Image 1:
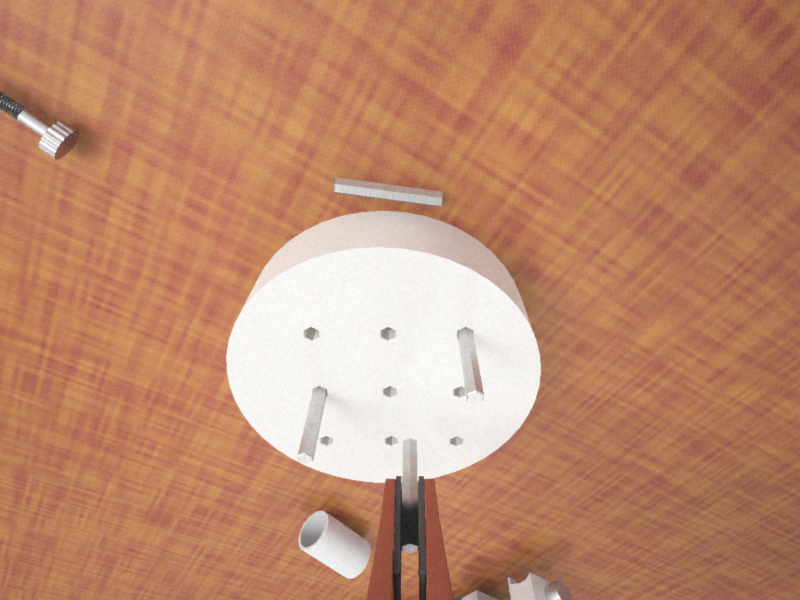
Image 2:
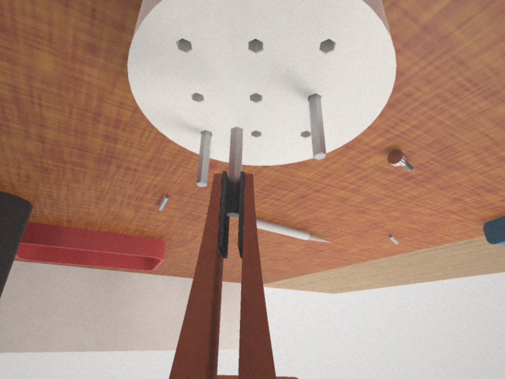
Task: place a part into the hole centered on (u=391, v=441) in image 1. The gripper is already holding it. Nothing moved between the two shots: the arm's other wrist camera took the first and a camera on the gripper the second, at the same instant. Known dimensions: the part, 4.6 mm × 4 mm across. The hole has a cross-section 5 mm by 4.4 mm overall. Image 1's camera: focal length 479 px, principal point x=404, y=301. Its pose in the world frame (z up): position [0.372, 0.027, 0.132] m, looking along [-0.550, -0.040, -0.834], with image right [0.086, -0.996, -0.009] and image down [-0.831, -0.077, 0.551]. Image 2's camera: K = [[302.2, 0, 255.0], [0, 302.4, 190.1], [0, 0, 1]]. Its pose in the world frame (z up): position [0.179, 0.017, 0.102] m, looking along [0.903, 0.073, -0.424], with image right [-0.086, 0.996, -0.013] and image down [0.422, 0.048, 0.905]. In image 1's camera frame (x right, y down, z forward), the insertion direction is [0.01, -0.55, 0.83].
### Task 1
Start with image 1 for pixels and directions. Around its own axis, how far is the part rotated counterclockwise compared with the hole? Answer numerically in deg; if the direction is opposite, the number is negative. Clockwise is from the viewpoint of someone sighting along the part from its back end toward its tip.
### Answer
0
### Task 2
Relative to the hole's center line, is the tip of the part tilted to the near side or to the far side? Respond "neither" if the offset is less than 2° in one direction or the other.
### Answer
neither
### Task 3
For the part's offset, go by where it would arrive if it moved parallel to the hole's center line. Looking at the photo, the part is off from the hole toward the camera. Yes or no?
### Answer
Yes
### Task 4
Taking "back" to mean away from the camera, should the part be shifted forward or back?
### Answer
back
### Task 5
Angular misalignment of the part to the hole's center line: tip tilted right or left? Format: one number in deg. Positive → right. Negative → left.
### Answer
0
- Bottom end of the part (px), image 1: x=409, y=442
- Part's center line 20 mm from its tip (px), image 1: x=409, y=506
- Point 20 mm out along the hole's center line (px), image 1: x=389, y=494
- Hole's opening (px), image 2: x=255, y=46
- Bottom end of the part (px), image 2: x=237, y=130
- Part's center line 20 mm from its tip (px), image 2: x=234, y=182
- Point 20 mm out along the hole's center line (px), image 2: x=254, y=97
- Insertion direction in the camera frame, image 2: [0.01, -0.91, 0.42]
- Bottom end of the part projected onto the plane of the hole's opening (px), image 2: x=238, y=92
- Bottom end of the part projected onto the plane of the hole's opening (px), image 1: x=409, y=400
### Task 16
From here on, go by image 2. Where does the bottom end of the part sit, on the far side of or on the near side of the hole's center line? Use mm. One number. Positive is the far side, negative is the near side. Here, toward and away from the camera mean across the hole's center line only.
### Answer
19.8
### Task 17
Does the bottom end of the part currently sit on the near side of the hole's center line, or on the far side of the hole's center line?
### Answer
Far side
